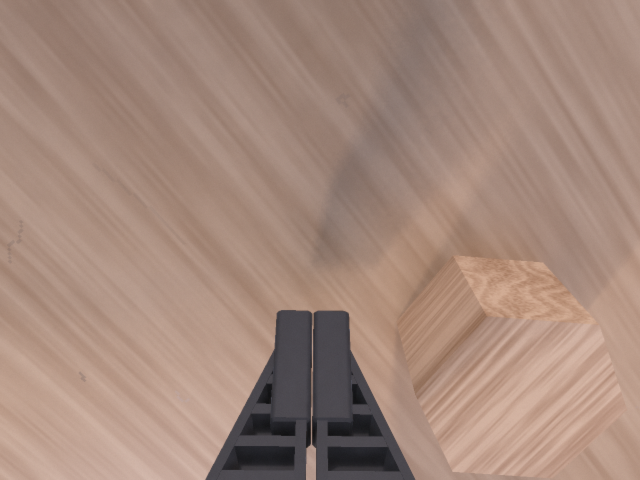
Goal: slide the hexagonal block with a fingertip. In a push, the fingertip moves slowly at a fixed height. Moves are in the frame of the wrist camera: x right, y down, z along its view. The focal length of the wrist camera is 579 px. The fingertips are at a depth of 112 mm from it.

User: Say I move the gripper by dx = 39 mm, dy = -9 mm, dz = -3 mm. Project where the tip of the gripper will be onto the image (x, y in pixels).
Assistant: (518, 280)

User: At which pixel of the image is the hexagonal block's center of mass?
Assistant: (500, 361)

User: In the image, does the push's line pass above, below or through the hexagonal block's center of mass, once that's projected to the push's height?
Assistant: Above it

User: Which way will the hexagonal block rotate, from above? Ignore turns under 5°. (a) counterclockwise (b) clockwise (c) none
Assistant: b

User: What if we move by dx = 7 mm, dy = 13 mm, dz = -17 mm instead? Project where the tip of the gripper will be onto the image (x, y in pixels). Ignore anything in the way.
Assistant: (353, 419)
